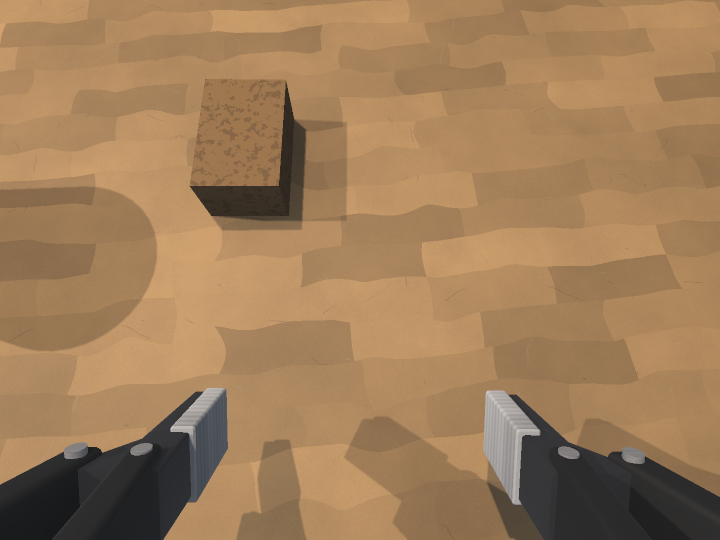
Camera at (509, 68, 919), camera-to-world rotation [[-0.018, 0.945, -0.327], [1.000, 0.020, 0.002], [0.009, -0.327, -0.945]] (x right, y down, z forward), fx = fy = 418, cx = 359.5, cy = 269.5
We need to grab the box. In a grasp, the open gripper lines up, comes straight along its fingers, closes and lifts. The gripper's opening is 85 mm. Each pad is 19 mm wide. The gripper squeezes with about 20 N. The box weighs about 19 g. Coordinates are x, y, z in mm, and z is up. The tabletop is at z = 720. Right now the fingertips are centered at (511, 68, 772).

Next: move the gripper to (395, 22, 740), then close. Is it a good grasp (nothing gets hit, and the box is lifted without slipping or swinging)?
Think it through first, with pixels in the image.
Open fingertips: (182, 167) and (354, 169)
Their height above the table: 20 mm
Way in: clear.
The fingers overlap it by 16 mm from their tips.
Width at the pads: 41 mm
Once gripped, the pads press on it head-on.
Weight: about 19 g
Center of mass: (247, 148)
The pads can hold that.
Answer: Yes
